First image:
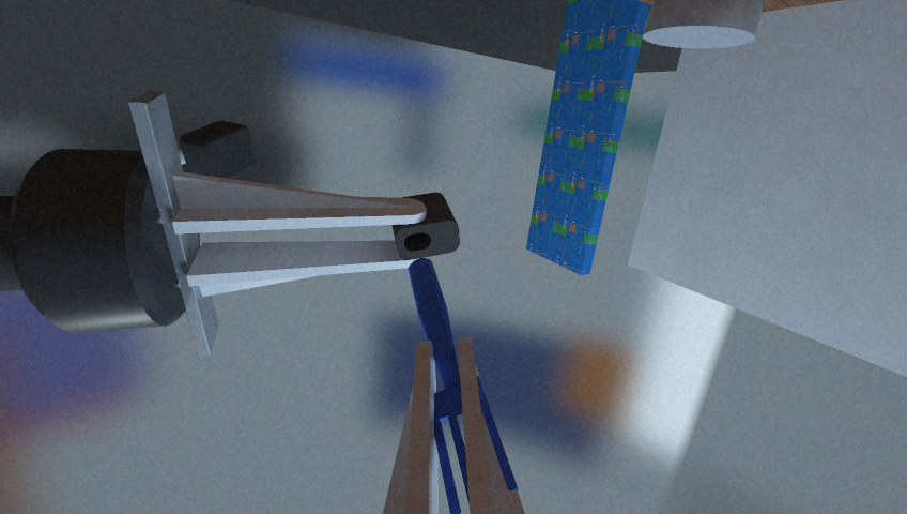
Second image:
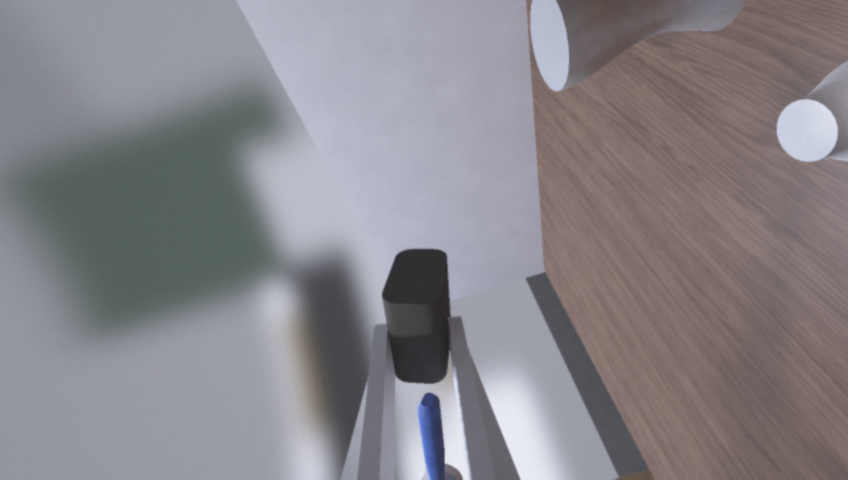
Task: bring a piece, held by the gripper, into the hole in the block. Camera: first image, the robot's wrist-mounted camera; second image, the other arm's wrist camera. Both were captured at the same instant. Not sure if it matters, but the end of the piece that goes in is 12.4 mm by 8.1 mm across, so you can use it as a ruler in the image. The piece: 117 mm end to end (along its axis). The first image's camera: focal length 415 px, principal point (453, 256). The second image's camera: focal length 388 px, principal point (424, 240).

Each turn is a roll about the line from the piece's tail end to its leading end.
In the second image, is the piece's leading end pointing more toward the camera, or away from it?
Toward

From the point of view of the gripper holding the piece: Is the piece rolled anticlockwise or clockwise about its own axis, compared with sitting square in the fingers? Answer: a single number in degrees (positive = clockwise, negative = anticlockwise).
-14

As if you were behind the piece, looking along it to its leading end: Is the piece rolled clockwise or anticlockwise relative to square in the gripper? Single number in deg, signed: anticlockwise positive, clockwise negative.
14
